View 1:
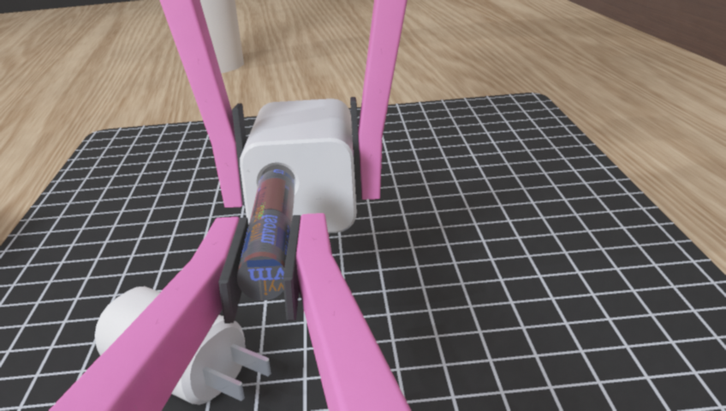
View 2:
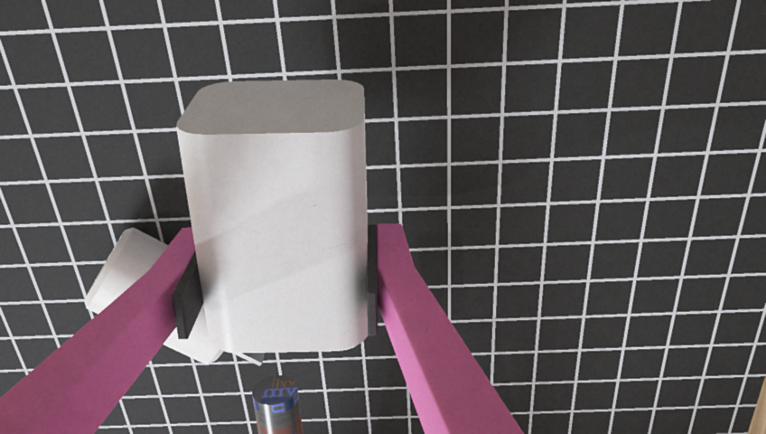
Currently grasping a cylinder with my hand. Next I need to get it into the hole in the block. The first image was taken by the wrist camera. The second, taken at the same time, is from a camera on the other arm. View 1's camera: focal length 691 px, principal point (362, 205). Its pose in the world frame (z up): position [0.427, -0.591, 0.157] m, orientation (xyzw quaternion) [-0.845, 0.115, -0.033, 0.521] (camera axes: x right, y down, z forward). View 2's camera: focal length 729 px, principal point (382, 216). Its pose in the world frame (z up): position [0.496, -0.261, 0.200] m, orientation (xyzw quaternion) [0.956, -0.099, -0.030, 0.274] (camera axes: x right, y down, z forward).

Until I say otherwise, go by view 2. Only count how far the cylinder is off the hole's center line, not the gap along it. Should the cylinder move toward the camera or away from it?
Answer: away

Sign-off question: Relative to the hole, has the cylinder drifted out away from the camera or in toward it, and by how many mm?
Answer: In toward the camera, 6 mm

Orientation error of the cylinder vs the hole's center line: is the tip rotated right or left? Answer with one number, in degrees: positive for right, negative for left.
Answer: -2

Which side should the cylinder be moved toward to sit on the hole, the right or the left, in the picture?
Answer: left
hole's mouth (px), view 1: (277, 182)
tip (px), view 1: (276, 187)
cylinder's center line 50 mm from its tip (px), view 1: (265, 255)
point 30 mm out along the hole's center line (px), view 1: (269, 217)
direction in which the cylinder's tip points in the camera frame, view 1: [-0.06, -0.37, 0.93]
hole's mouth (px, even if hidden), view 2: (264, 318)
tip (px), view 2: (274, 389)
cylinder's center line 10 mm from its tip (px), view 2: (278, 419)
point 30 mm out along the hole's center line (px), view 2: (274, 408)
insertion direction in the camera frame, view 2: [-0.01, -0.88, -0.47]
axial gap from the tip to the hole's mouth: 19 mm
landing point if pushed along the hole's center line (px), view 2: (268, 331)
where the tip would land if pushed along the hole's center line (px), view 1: (281, 167)
